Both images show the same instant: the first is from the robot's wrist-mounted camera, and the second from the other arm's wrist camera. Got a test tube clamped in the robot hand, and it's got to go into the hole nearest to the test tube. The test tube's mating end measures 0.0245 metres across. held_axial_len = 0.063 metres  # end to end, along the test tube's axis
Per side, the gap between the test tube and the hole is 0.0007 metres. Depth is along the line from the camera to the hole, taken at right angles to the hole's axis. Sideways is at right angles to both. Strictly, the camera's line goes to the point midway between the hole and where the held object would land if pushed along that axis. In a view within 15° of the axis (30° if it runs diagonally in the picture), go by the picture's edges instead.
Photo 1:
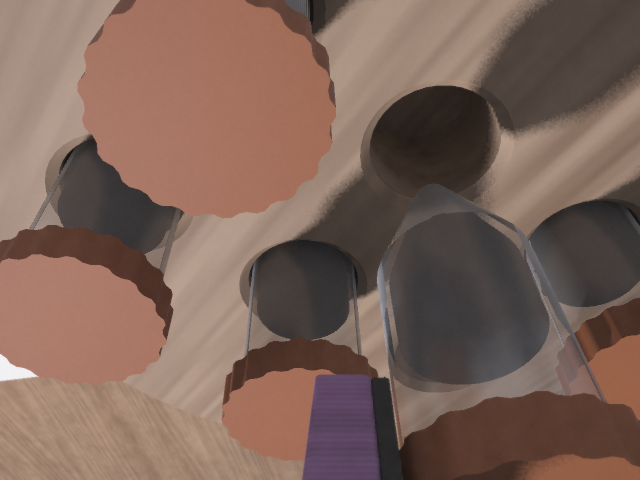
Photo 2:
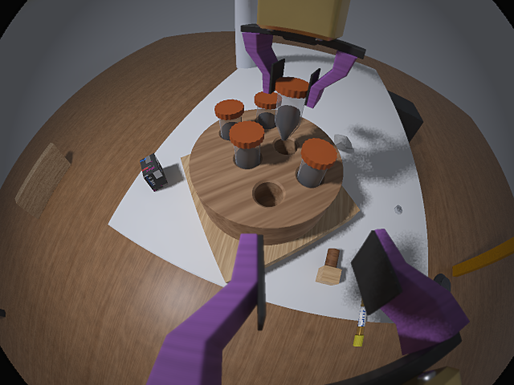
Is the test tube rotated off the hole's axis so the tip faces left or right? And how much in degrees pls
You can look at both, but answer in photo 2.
1° left
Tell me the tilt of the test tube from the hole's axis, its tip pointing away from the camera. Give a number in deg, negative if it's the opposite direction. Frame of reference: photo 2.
-2
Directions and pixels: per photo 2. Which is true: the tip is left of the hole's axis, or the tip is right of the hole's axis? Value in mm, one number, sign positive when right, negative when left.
-3.1
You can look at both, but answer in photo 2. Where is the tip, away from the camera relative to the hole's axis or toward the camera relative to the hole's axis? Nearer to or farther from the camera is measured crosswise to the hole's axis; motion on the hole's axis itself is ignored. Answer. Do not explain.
toward
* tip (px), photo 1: [431, 197]
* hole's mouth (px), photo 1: [436, 151]
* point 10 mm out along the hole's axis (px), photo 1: [445, 180]
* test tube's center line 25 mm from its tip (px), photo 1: [459, 288]
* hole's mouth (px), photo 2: [286, 145]
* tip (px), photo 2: [284, 139]
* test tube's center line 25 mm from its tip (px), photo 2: [287, 119]
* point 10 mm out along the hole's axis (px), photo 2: [287, 138]
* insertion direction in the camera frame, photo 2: [-0.03, 0.52, 0.85]
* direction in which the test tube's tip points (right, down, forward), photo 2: [-0.05, 0.55, 0.83]
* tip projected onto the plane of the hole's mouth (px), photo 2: [283, 146]
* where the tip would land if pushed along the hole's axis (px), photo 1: [423, 166]
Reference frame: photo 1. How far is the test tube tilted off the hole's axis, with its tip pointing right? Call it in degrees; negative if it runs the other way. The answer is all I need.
-1
